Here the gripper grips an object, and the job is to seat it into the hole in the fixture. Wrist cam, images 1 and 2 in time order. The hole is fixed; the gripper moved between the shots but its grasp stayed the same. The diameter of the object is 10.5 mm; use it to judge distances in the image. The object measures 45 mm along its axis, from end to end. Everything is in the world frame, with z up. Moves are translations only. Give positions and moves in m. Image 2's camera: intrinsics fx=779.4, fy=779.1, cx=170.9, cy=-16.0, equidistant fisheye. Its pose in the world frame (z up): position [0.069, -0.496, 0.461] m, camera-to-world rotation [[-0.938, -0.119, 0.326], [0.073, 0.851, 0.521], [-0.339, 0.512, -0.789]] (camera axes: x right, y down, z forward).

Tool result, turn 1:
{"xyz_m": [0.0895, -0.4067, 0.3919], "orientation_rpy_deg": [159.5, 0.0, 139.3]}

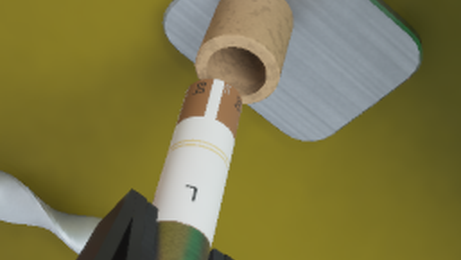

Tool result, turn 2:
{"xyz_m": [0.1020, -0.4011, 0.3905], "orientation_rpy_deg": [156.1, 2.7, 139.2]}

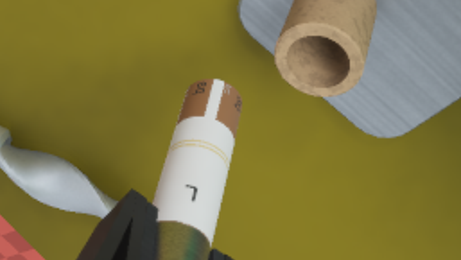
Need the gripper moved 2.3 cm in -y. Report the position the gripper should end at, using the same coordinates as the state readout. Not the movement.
[0.1020, -0.4241, 0.3905]
